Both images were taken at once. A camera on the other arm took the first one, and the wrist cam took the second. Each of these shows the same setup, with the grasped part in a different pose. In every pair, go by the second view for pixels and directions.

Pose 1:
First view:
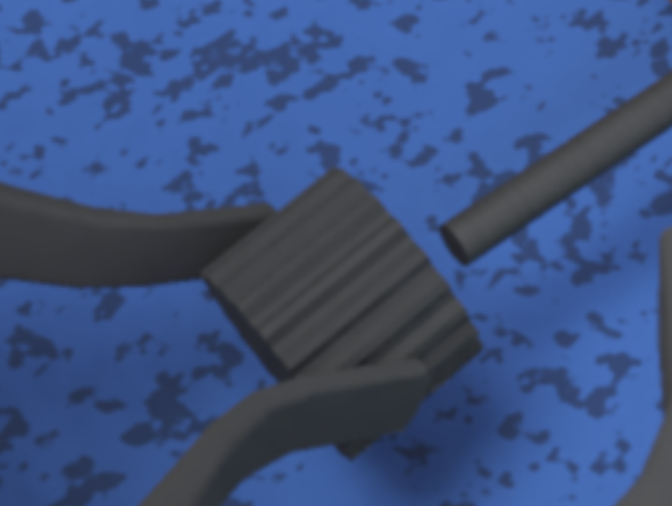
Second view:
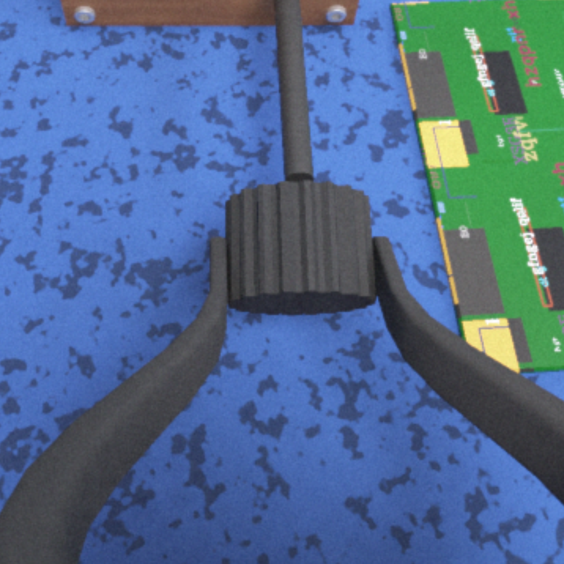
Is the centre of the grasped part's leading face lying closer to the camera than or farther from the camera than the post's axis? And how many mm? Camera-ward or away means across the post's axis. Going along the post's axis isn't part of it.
2 mm closer

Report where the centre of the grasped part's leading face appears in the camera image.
(296, 202)

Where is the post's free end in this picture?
(299, 179)

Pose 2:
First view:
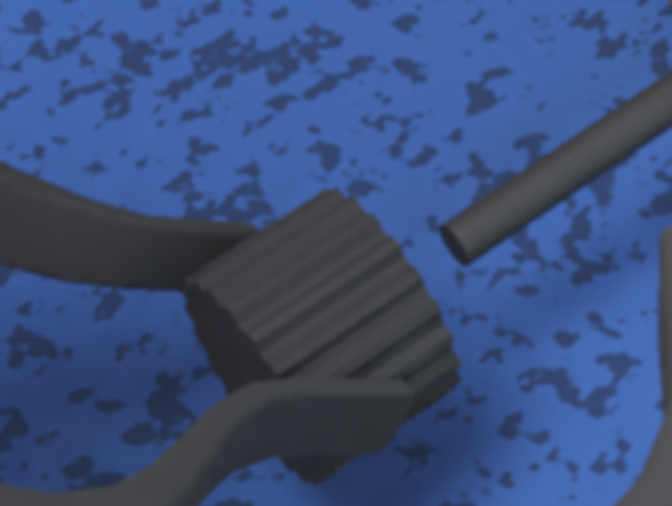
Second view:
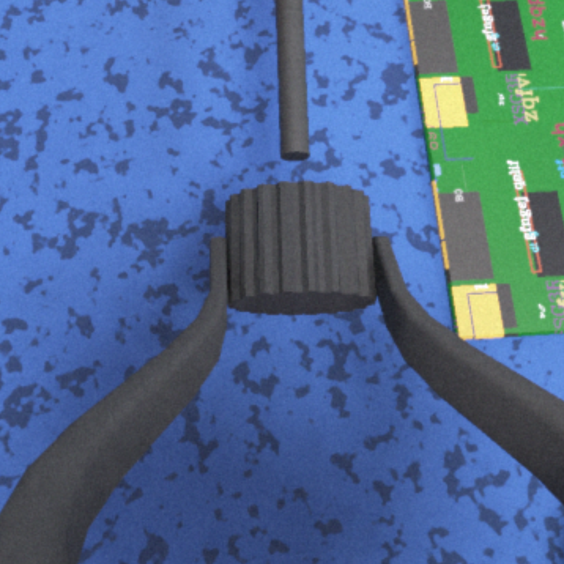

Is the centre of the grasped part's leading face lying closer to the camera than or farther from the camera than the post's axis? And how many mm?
0 mm

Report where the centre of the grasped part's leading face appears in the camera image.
(296, 202)

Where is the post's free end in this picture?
(295, 156)

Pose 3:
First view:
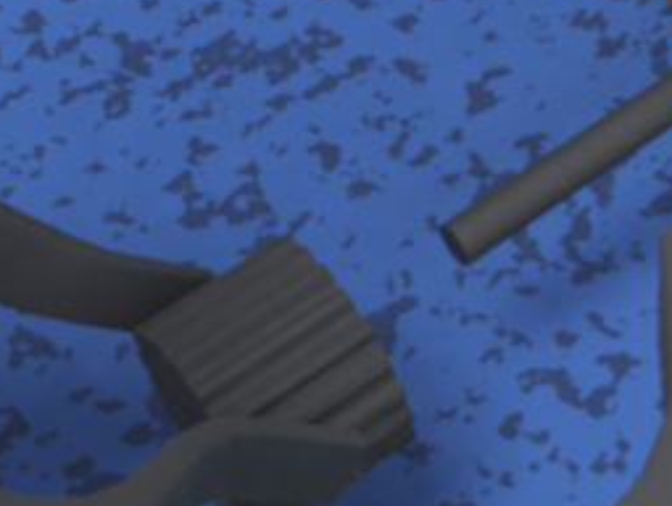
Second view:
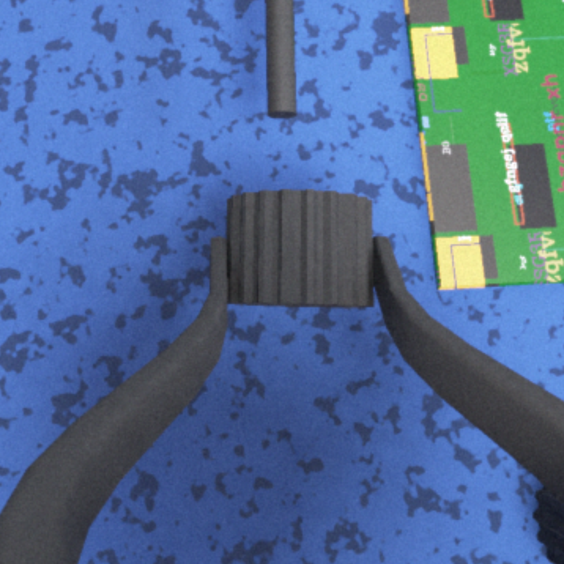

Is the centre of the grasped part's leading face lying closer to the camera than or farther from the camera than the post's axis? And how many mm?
0 mm

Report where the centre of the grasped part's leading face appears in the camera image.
(299, 201)

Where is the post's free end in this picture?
(282, 115)
